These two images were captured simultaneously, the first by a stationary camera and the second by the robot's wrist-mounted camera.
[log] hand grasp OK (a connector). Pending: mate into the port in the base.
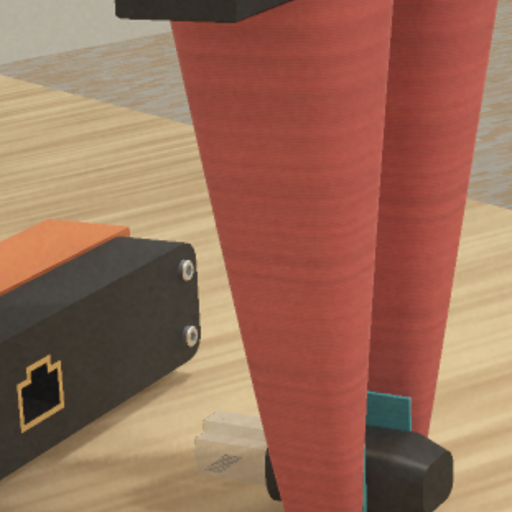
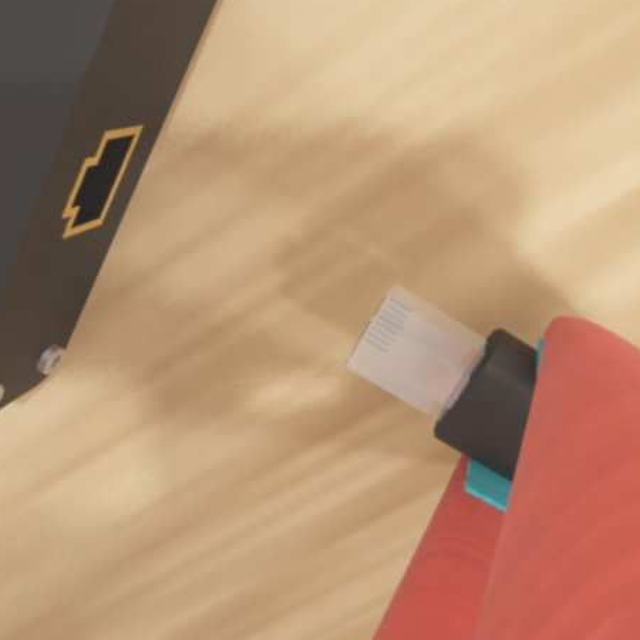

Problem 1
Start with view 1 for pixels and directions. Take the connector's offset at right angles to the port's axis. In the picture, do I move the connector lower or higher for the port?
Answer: Move it higher in the picture.
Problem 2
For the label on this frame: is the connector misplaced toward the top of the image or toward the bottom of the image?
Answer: Bottom
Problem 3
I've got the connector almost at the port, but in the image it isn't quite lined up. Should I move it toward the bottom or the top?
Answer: top
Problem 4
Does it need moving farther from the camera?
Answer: No.
